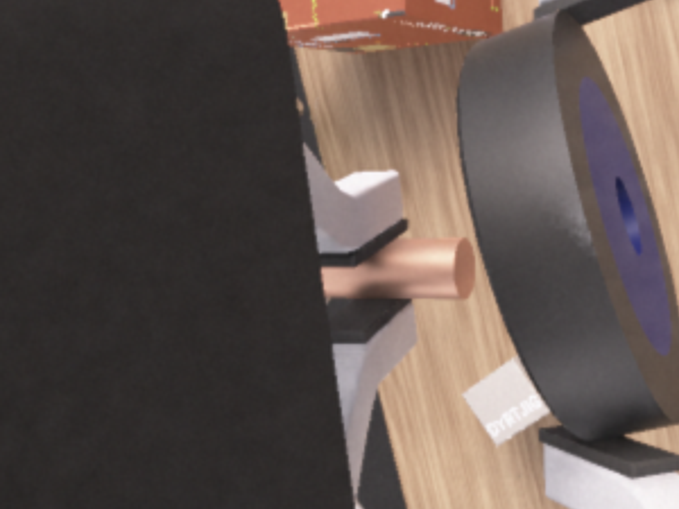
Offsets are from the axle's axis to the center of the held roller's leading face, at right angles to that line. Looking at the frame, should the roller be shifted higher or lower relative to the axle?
Lower
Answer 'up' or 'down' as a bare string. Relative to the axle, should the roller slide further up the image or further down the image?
down
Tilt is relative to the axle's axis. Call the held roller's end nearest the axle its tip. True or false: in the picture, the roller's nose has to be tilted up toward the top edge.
True
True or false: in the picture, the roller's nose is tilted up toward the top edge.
False
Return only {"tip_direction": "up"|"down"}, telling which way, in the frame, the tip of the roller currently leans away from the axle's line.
{"tip_direction": "down"}
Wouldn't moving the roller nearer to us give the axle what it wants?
No
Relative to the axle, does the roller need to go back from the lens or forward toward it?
Back from the lens, 3 mm.
